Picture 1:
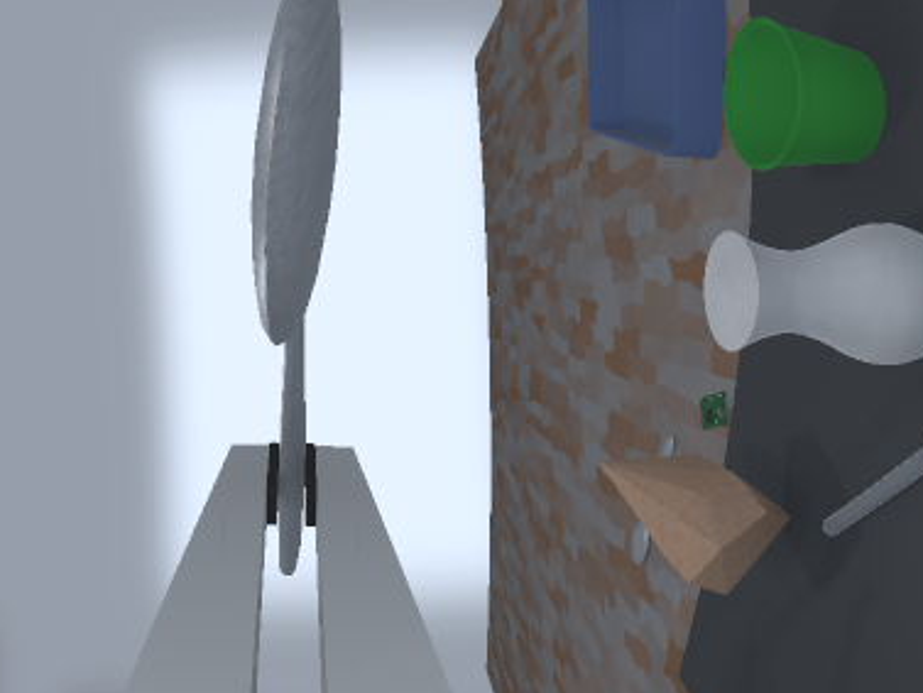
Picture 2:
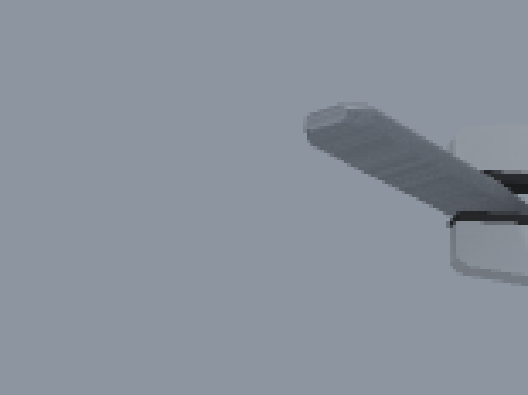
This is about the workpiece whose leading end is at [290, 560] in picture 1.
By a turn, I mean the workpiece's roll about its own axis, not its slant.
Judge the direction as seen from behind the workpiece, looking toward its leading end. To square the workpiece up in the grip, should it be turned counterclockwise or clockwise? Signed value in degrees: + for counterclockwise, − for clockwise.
10

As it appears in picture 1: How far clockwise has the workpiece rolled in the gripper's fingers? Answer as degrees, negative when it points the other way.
10

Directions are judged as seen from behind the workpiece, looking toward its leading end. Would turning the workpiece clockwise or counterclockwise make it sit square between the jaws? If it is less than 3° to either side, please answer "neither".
counterclockwise
